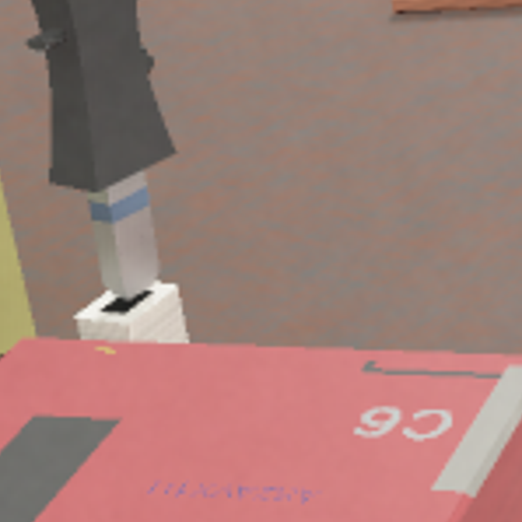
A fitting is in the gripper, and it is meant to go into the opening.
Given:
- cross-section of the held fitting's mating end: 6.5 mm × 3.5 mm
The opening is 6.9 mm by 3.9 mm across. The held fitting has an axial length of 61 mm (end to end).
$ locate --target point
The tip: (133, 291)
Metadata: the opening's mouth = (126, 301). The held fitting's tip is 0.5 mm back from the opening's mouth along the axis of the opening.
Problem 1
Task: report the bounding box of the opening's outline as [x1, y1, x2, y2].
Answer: [97, 287, 155, 314]
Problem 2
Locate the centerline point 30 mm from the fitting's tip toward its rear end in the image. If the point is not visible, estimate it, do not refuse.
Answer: (94, 52)
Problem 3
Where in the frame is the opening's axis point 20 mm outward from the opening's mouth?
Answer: (94, 146)
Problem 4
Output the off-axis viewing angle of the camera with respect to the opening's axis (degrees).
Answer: 66°
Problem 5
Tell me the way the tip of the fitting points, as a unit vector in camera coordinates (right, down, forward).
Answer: [0.10, 0.85, 0.52]
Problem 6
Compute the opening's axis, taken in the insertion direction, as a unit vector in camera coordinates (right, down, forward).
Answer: [0.13, 0.83, 0.54]
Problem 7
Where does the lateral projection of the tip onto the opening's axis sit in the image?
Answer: (126, 297)
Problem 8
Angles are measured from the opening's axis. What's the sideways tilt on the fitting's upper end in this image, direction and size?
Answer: Right, 2°
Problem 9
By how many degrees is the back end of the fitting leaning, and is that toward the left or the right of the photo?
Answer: 2°, toward the right.
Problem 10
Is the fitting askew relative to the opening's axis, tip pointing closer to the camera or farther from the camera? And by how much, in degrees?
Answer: Closer, 1°
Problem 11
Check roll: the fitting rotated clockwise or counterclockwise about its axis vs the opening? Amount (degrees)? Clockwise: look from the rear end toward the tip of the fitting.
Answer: Hard to tell from this view: somewhere between 19° clockwise and 12° counterclockwise. A closer look or another angle would help.
